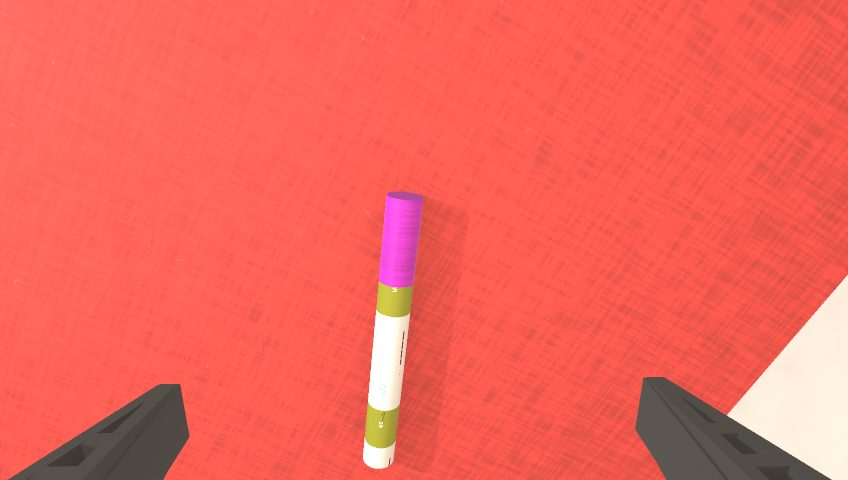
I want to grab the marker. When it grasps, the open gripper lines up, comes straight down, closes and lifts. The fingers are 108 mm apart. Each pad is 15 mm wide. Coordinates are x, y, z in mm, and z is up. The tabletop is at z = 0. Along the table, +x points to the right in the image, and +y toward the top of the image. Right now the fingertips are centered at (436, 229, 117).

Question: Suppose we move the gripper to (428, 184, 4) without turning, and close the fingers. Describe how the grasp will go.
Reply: It's held firmly, and lifts cleanly.
